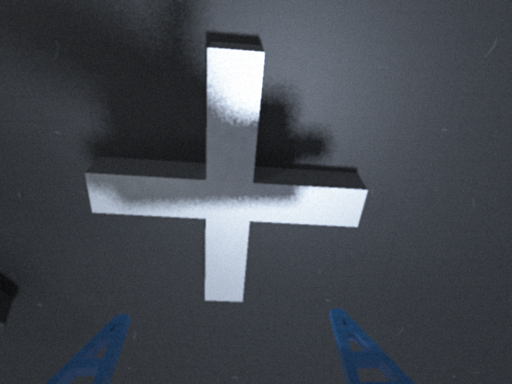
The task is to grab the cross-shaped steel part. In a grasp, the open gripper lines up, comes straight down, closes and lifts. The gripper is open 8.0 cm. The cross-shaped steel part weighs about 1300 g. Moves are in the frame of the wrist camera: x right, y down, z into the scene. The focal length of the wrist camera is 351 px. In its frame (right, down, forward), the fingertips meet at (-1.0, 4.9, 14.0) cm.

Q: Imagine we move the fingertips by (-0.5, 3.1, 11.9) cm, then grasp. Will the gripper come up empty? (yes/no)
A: yes

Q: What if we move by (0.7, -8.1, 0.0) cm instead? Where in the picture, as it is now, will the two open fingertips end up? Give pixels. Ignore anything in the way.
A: (147, 114) and (347, 110)

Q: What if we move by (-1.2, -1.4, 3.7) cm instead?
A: (132, 264) and (291, 260)

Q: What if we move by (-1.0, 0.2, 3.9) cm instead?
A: (136, 293) and (293, 289)
